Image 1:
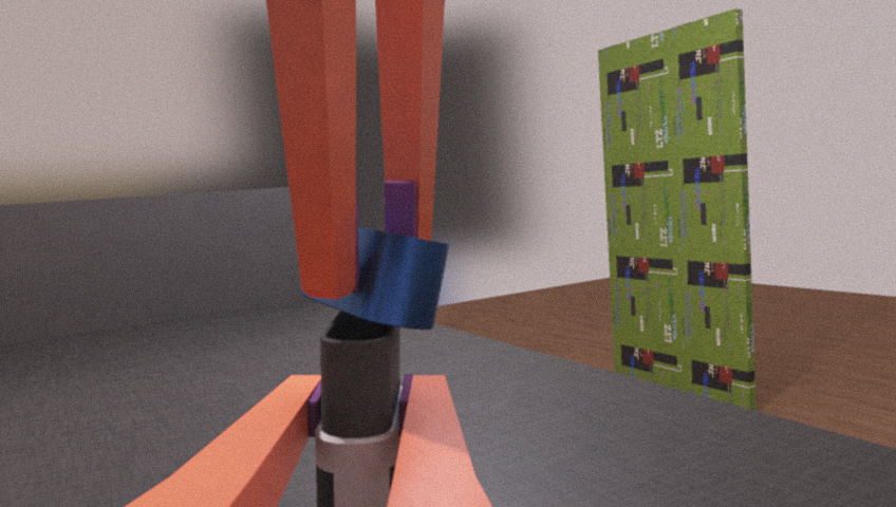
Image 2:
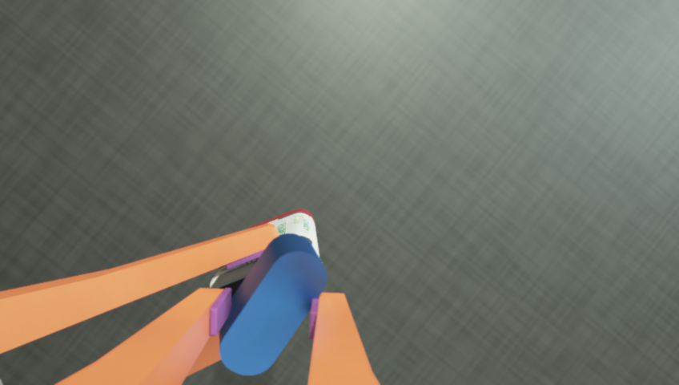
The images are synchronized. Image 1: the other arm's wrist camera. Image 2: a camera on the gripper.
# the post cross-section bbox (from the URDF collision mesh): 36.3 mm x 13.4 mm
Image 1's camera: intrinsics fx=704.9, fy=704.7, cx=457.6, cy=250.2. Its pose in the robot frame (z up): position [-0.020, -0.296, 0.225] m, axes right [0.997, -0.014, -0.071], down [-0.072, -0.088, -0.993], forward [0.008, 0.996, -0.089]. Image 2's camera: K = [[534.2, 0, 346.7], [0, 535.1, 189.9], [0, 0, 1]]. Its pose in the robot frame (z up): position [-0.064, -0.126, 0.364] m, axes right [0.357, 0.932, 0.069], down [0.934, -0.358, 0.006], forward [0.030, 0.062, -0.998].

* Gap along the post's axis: 2.1 mm
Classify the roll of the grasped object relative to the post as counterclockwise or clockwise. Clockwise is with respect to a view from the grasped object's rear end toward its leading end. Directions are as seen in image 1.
Counterclockwise
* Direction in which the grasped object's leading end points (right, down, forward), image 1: [-0.19, 0.98, 0.00]
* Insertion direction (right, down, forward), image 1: [0.00, 0.99, 0.10]
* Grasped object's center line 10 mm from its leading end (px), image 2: (271, 303)
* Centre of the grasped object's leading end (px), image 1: (363, 310)
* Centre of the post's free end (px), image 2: (261, 291)
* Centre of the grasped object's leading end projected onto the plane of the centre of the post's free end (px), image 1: (363, 320)
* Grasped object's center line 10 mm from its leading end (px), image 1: (372, 263)
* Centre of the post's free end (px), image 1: (363, 322)
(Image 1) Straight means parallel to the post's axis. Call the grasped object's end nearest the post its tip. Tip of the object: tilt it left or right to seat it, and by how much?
Right by 11.3°
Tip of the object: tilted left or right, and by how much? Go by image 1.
Left by 11.3°
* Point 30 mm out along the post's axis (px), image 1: (361, 177)
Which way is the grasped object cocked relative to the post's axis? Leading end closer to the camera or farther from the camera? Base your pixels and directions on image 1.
Closer
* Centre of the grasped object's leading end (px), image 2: (267, 290)
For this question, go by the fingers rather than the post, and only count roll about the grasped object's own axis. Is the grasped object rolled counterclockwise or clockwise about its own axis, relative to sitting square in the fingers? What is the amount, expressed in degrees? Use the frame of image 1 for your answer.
32.9° clockwise
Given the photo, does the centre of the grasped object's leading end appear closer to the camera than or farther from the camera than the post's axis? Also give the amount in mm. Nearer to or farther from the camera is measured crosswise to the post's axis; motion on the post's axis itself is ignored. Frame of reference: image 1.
2.4 mm farther
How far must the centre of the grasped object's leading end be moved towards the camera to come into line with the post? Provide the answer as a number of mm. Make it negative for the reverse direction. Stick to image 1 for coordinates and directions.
2.4
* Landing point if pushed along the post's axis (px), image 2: (268, 288)
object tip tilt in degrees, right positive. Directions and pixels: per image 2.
-10.8
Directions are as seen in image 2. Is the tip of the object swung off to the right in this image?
No.
